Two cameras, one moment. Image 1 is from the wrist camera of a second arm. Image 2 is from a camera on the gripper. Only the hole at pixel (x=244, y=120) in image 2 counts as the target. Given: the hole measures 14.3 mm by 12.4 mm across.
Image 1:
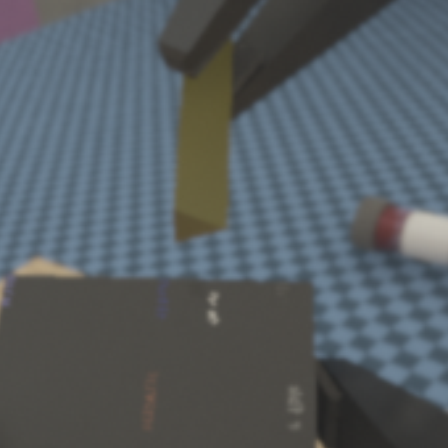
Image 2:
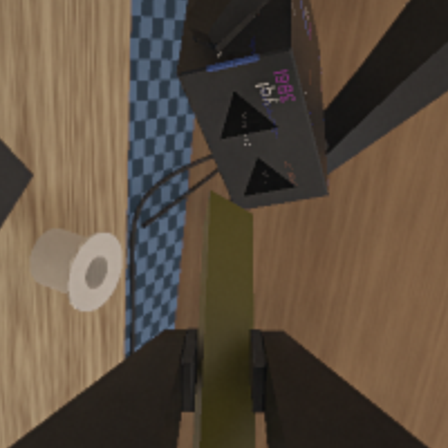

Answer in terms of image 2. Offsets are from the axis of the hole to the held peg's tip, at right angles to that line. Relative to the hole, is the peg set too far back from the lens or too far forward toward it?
Too far back from the lens, 6 mm.
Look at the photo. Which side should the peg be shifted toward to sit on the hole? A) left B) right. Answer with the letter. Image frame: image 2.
B
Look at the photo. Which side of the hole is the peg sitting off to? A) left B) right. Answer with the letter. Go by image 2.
A
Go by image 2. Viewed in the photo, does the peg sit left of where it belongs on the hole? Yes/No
Yes
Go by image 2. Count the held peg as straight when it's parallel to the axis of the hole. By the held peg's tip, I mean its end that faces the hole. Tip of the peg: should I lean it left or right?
Right.
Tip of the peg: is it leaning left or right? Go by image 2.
Left.
